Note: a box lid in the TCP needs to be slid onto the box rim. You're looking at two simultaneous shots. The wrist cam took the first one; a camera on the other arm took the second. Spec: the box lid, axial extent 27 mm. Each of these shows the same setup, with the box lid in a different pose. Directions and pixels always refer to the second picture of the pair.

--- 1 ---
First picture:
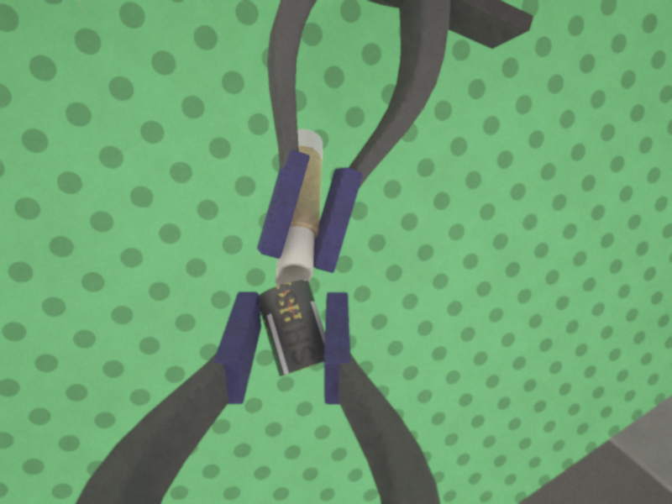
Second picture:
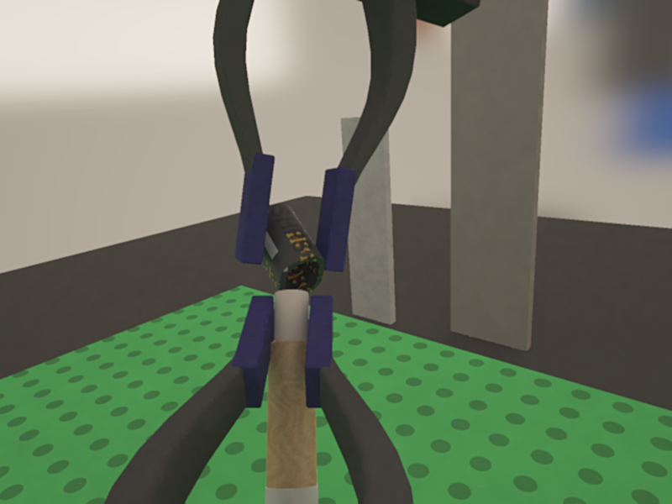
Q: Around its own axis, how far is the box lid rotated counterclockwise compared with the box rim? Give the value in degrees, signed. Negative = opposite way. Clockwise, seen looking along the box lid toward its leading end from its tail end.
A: 10
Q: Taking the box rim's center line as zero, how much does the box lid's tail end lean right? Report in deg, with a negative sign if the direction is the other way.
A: -25
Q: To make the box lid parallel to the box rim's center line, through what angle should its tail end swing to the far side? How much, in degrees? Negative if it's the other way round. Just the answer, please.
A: -19
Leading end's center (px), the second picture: (302, 278)

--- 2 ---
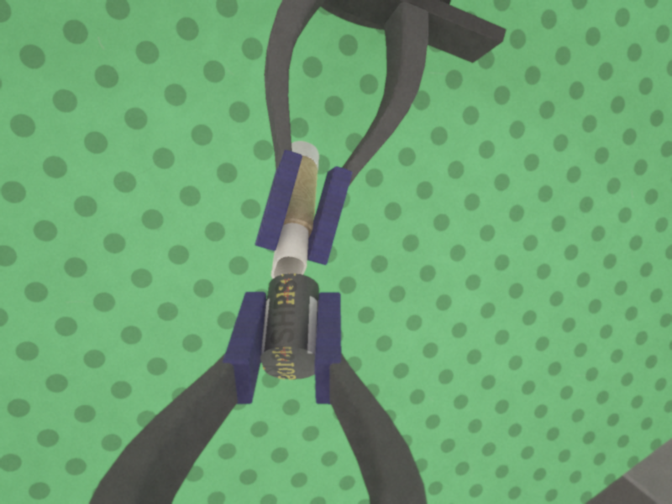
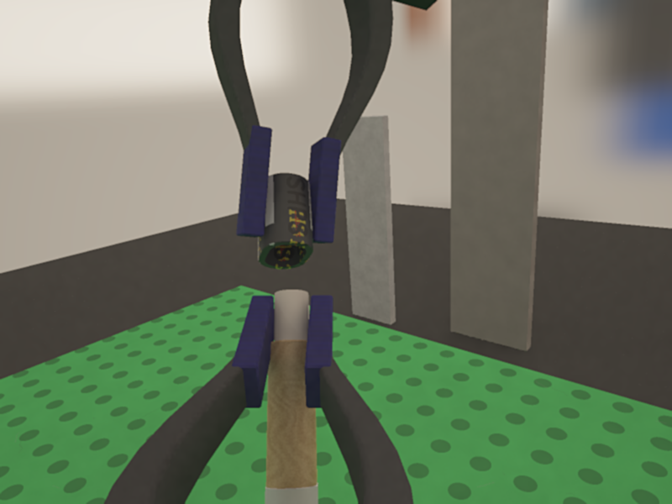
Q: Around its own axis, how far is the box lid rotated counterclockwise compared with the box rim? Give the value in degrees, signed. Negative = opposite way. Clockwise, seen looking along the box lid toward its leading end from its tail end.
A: 18
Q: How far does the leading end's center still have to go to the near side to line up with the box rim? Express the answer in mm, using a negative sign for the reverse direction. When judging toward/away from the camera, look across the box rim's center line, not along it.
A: -4
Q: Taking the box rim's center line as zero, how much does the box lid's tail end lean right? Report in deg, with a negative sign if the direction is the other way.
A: -2
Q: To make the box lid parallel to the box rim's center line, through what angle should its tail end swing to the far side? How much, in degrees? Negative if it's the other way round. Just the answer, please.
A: -5
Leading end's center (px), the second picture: (285, 256)

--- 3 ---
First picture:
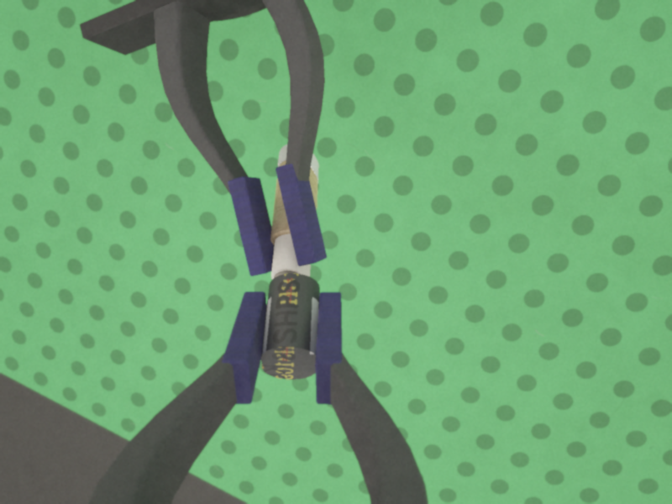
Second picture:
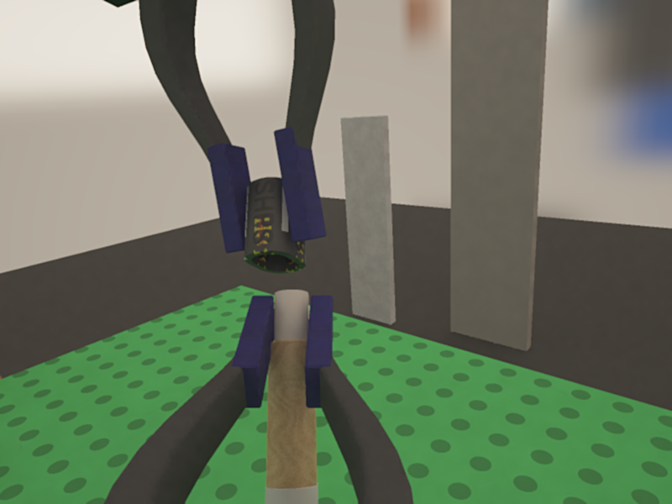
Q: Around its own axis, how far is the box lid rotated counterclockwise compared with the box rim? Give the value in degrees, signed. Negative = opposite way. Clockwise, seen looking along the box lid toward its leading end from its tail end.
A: -27
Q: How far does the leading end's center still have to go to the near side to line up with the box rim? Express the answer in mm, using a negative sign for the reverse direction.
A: -6
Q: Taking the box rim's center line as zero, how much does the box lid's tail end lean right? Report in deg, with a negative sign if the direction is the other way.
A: 1
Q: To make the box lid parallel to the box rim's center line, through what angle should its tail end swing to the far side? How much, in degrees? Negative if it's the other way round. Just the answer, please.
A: -1
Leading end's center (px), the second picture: (275, 263)

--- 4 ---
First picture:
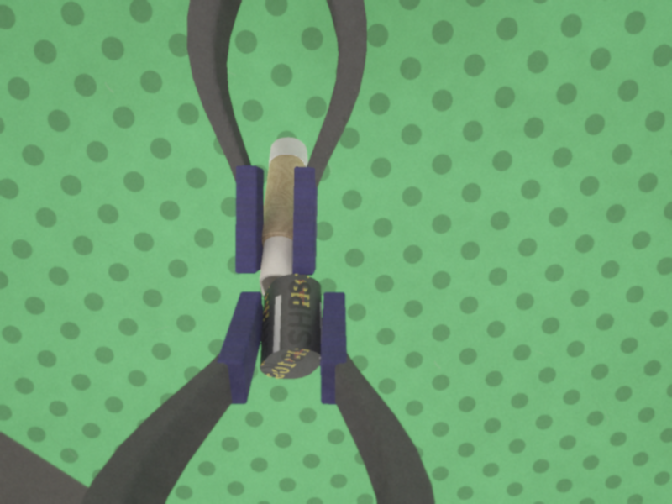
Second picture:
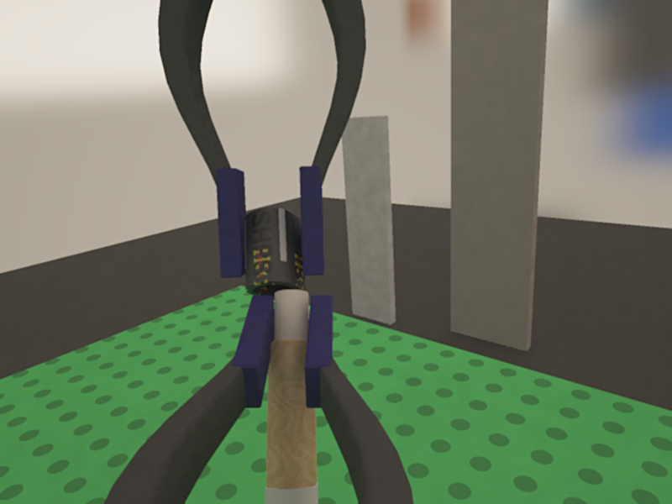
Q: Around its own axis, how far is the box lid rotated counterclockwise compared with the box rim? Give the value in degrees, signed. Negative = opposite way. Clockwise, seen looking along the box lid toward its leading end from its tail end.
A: -28
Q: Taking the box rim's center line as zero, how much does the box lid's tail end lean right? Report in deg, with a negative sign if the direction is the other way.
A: -2
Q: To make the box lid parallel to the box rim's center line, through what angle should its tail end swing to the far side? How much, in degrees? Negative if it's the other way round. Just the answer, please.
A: -2
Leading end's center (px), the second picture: (276, 292)

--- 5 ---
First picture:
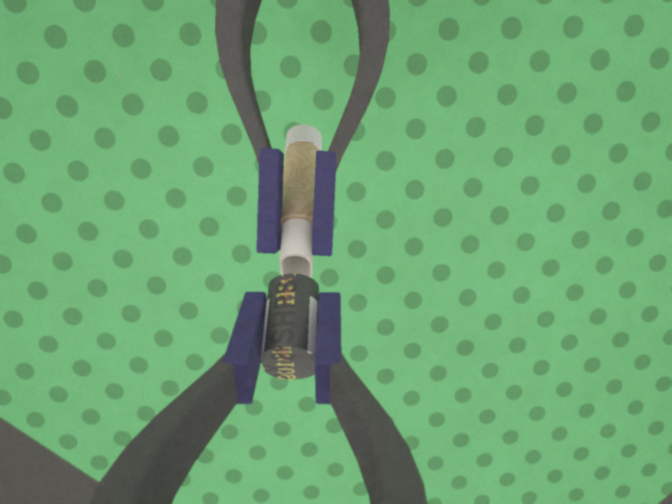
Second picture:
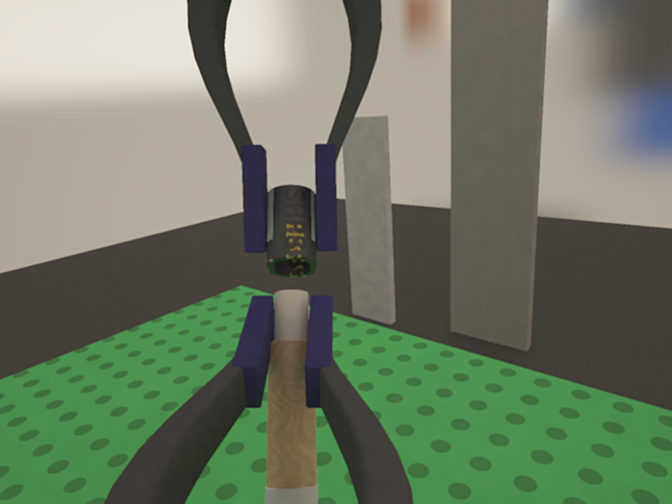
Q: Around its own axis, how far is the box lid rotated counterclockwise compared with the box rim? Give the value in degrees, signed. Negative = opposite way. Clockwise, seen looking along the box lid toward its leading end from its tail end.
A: 0
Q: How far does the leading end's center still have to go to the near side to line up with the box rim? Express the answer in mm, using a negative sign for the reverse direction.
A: 0
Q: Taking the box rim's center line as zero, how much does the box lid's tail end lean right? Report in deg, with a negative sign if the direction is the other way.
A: 0
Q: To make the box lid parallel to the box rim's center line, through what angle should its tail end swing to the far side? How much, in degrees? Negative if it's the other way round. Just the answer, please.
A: 0
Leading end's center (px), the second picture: (292, 268)
